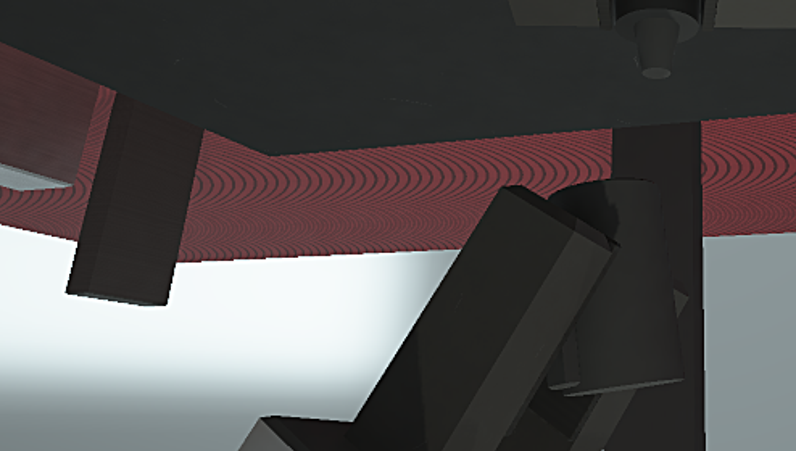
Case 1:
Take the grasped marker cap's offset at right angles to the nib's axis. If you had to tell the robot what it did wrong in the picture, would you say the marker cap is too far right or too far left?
I'd say it's too far left.

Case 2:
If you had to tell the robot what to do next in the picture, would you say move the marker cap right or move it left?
I'd say move it right.

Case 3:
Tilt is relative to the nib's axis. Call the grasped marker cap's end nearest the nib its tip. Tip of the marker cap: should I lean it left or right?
Right.

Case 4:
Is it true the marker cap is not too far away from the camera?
No

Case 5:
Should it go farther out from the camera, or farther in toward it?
Farther in toward the camera, 14.1 mm.

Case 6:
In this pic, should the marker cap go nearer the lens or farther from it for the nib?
Nearer
